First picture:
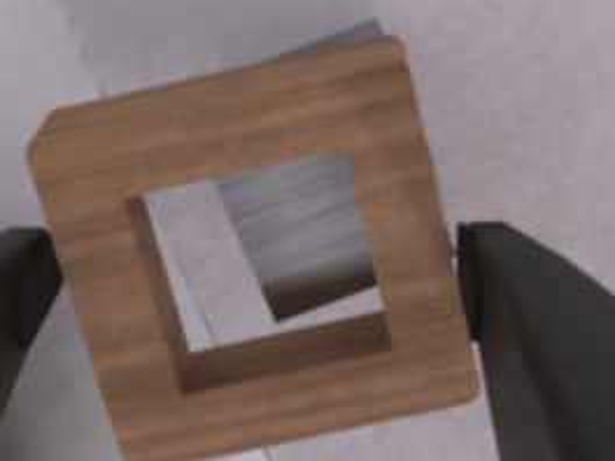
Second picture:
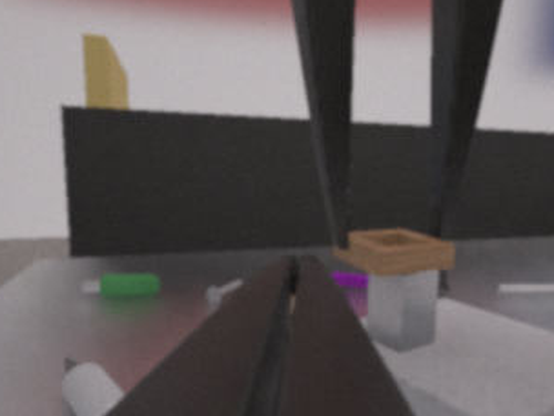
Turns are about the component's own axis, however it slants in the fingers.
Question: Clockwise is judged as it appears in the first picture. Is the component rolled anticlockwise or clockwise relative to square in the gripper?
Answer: Anticlockwise
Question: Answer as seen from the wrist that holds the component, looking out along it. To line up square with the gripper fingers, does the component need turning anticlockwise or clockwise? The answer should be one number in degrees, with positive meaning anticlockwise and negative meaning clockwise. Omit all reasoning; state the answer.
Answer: -12
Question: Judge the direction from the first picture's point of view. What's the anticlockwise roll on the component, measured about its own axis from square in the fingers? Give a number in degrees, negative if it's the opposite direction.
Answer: 12
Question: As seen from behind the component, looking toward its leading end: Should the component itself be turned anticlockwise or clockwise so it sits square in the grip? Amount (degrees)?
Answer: Clockwise, 12°
